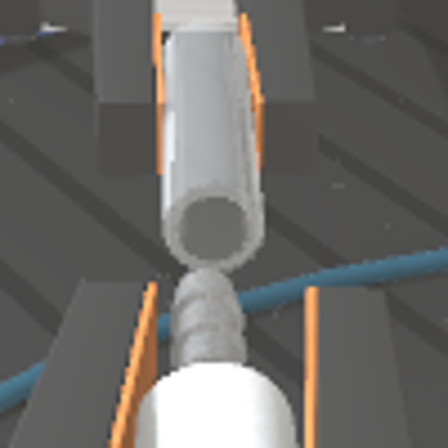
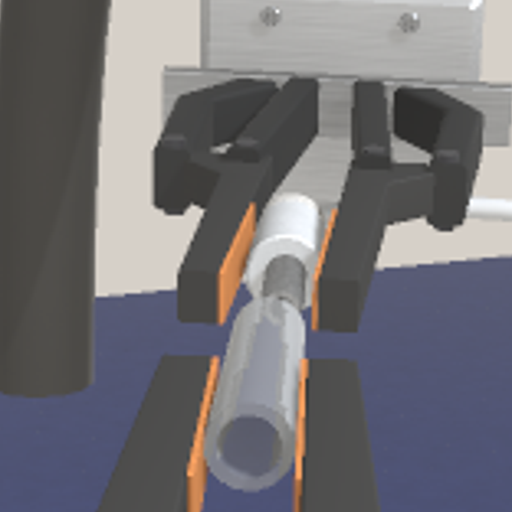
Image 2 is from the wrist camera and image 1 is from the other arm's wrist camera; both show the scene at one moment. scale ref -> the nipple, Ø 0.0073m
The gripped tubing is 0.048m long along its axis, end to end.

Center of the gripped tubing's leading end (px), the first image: (213, 229)
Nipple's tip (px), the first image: (204, 293)
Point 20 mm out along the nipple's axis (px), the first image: (199, 202)
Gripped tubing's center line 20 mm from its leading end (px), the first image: (209, 150)
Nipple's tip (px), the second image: (281, 308)
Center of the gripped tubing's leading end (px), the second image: (269, 331)
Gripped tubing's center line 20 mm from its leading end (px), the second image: (262, 372)
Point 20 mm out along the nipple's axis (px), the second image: (277, 342)
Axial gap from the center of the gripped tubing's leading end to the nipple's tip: 13.9 mm
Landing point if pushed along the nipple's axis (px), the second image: (272, 308)
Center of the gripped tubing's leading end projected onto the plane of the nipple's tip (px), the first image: (218, 294)
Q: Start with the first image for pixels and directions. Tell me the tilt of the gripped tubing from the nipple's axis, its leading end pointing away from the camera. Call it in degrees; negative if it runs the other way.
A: -1
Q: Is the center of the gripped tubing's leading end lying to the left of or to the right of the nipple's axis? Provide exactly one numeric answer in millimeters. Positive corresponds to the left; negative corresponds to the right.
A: -1.4
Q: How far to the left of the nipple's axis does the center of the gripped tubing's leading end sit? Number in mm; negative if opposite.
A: -1.4
